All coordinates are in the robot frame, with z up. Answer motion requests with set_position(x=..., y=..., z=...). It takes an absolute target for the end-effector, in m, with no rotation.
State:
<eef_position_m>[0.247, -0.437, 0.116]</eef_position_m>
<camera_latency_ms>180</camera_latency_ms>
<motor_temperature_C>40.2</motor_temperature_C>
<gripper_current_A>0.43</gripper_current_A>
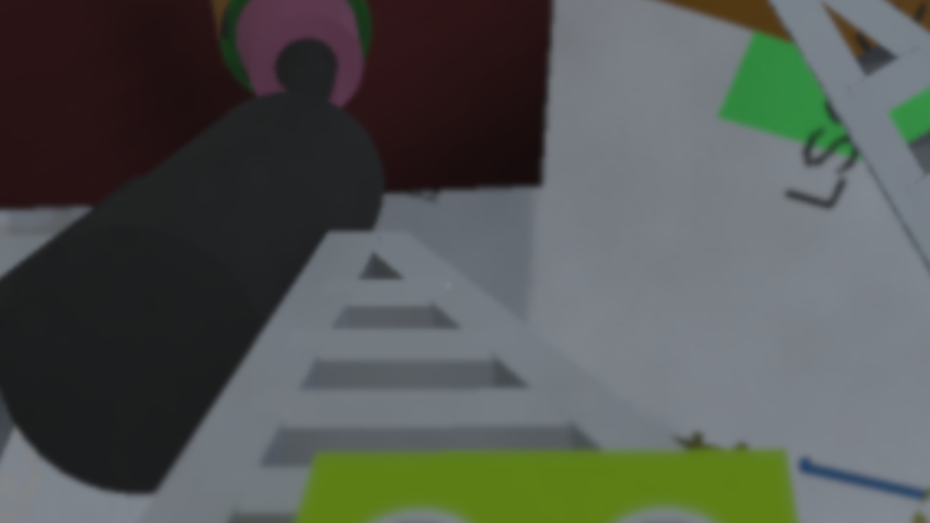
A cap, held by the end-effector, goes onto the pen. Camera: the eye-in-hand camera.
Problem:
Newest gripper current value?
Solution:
0.43 A
